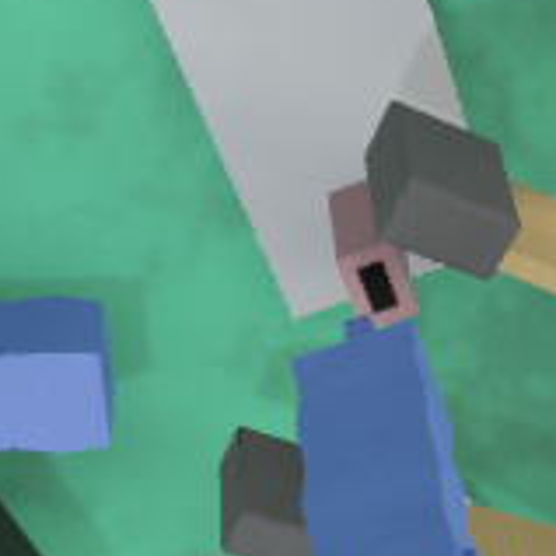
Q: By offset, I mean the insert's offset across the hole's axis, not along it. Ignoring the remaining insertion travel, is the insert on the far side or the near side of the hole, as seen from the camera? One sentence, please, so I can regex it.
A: It is on the far side.
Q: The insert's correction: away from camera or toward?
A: Toward the camera.
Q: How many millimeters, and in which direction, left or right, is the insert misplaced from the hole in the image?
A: 3.1 mm, left
